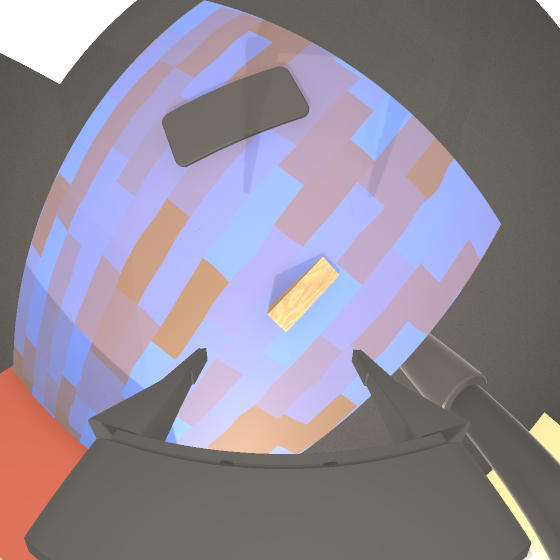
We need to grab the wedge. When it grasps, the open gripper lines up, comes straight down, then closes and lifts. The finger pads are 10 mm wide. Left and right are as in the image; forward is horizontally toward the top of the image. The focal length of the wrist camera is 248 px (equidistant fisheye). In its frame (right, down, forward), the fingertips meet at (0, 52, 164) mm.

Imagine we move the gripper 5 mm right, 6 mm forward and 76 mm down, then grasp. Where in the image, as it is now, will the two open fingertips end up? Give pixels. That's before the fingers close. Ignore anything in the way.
(232, 311) and (336, 312)

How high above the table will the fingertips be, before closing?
11 mm

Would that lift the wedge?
Yes.
